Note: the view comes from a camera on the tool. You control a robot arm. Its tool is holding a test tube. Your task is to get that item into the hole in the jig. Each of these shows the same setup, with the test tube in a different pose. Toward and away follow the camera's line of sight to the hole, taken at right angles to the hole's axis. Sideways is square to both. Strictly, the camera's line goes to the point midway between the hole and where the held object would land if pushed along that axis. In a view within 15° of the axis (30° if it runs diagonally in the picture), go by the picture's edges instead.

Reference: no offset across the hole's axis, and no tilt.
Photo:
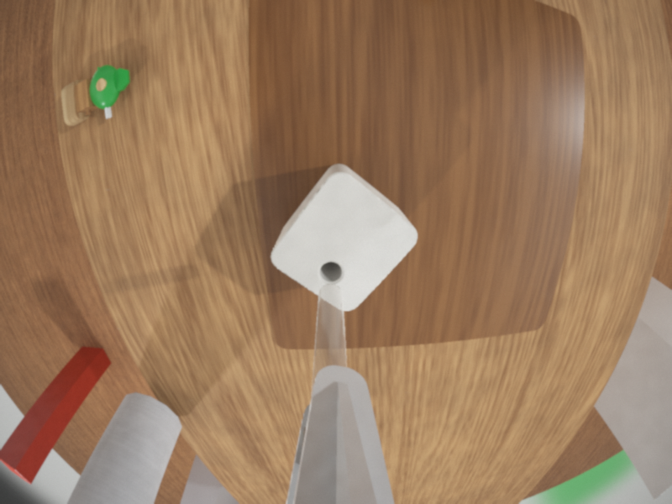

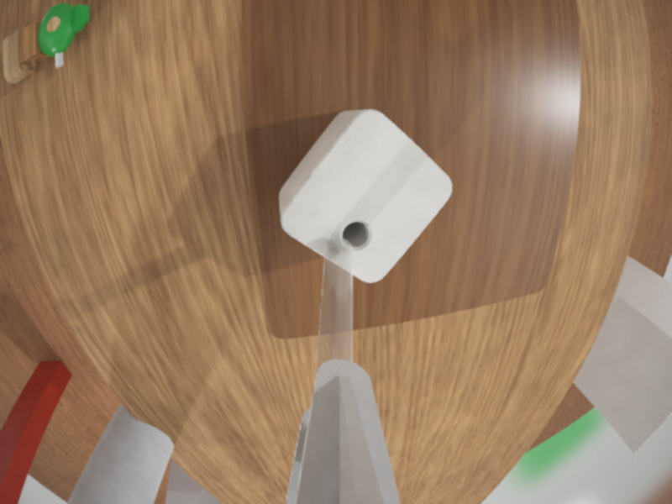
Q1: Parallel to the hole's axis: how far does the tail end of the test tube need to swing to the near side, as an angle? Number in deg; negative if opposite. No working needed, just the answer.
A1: 10.1
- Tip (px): [338, 246]
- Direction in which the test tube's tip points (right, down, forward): [0.03, -0.68, 0.73]
